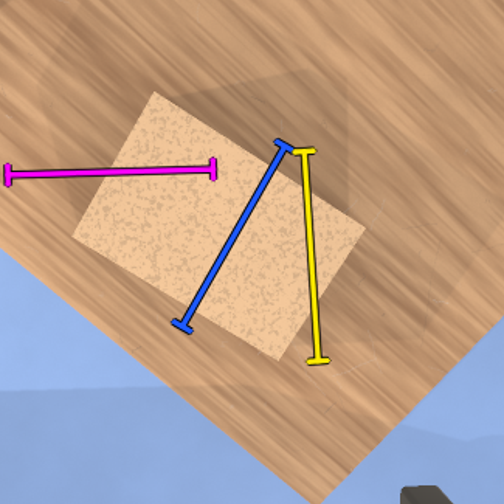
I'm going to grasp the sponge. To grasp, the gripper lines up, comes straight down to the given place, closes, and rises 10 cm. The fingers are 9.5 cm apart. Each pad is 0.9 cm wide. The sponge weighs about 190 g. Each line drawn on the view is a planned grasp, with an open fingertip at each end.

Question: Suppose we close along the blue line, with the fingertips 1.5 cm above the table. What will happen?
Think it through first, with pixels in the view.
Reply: Open fingertips: (182, 326) and (285, 146)
Way in: clear.
The fingers overlap it by 1.6 cm from their tips.
Width at the pads: 7.0 cm
Once gripped, the pads press on it head-on.
Weight: about 190 g
Center of mass: (216, 230), 0.8 cm horizontally from the middle of where it's gripped
The pads can hold that.
Answer: It's held firmly, and lifts cleanly.
